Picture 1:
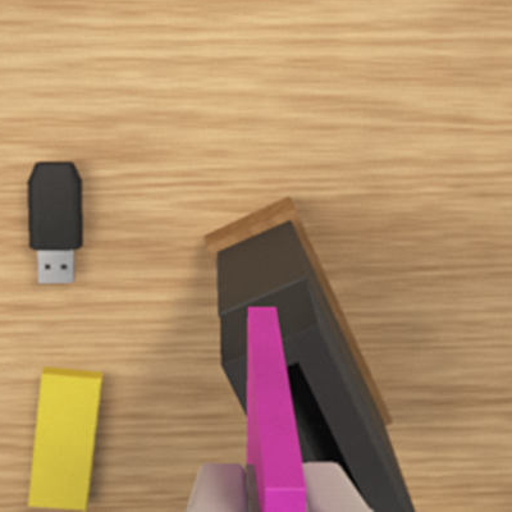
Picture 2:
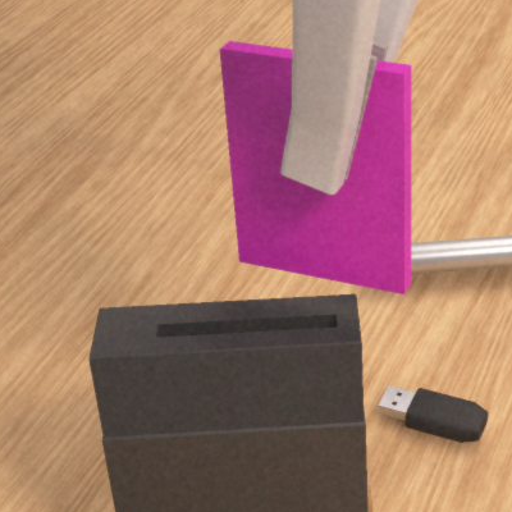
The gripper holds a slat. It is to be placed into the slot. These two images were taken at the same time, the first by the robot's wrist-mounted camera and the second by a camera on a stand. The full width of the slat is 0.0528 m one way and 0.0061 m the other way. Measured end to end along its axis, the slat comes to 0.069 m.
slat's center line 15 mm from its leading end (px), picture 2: (321, 230)
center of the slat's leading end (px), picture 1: (260, 415)
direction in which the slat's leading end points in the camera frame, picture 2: [0.02, 0.84, 0.55]

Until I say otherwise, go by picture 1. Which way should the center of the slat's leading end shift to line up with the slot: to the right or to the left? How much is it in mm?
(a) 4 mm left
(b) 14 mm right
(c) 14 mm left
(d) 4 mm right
b
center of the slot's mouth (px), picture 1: (329, 457)
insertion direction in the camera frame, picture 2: [0.02, 0.84, 0.55]
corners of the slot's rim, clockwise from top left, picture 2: (157, 324), (336, 314), (337, 327), (155, 337)
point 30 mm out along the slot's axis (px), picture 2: (239, 239)
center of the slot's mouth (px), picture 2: (247, 325)

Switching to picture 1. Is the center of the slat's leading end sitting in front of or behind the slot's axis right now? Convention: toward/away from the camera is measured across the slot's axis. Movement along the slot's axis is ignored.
in front

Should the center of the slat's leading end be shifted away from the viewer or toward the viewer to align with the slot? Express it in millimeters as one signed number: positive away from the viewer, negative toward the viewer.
+20
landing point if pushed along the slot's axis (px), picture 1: (257, 391)

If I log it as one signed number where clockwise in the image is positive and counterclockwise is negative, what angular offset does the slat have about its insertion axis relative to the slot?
25°

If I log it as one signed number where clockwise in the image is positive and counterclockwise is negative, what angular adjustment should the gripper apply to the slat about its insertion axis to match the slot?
-25°
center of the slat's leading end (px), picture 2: (323, 273)
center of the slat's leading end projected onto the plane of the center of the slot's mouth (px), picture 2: (325, 304)
